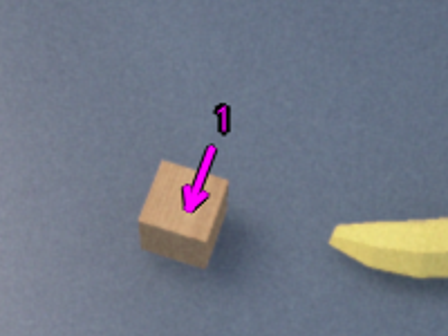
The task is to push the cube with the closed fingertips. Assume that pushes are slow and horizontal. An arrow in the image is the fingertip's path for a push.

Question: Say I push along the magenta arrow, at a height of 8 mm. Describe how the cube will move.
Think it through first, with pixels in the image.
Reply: The push goes from (211, 148) to (189, 208).
In the image, it goes mostly down.
The center of mass is at (184, 215). Projected to the push's height, it's at (184, 221).
The push's line passes through the center of mass.
Pushing down, through the center of mass, slides it with almost no turn.
Answer: It slides along with almost no turn.
